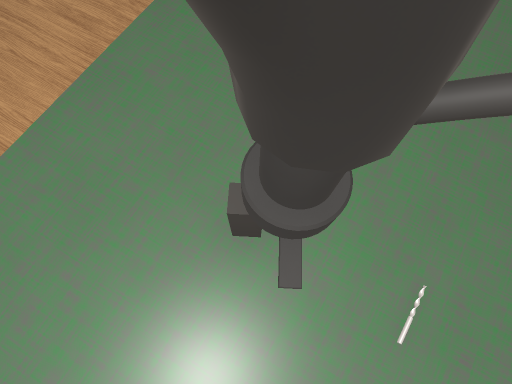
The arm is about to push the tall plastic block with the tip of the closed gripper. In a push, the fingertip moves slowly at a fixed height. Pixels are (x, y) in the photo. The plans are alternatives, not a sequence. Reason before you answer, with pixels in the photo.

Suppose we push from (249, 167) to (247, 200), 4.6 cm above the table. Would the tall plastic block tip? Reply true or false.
Center of mass: (246, 213)
The push is 4.6 cm up, and the edge of the base is 1.1 cm past the center of mass.
Tipping takes table friction over about 0.2, and most tables have more.
Answer: true

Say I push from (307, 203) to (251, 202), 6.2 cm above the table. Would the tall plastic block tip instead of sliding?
Center of mass: (246, 213)
The push is 6.2 cm up, and the edge of the base is 1.3 cm past the center of mass.
Tipping takes table friction over about 0.2, and most tables have more.
Answer: Yes
